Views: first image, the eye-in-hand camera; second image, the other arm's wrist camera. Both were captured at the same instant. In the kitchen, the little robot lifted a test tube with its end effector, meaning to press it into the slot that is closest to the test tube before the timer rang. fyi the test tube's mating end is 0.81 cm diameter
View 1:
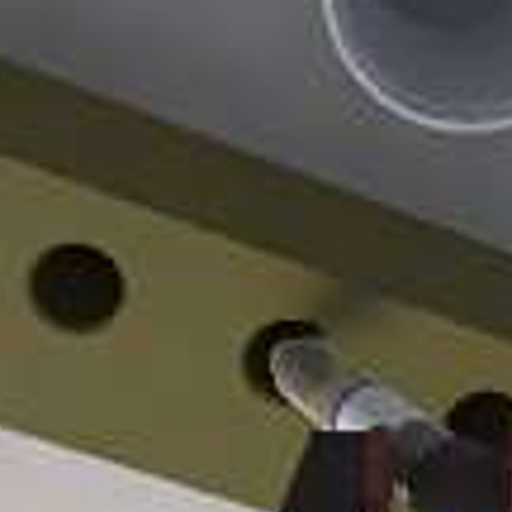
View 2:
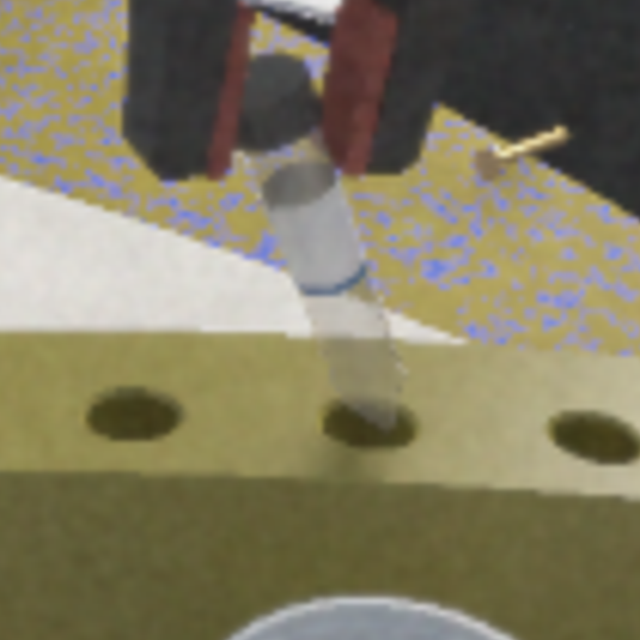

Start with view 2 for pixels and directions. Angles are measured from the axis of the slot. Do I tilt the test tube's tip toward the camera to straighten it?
Yes.
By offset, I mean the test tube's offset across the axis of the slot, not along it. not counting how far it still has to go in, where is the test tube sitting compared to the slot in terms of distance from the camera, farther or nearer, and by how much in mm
nearer, 1.2 mm
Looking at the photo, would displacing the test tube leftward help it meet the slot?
Yes
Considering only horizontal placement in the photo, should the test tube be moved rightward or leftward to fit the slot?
It should be moved leftward.
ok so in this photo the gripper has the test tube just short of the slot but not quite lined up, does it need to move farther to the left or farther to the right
farther to the left
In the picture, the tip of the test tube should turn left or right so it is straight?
left
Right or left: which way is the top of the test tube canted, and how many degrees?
Left, 18 degrees
